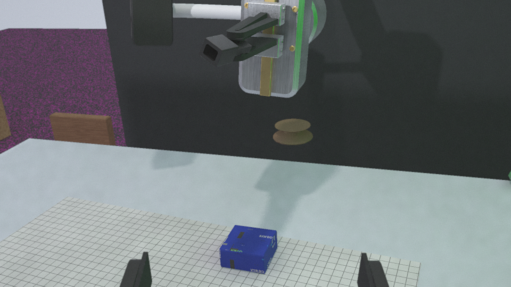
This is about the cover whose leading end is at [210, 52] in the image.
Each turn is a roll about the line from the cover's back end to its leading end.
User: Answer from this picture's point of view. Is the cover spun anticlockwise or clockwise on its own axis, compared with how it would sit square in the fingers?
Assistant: clockwise
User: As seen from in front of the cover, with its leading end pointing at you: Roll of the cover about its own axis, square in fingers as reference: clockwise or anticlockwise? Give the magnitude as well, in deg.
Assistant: 25° clockwise
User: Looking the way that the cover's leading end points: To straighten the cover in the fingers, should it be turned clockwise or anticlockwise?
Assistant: clockwise
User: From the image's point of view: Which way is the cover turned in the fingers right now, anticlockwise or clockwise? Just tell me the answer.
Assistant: clockwise
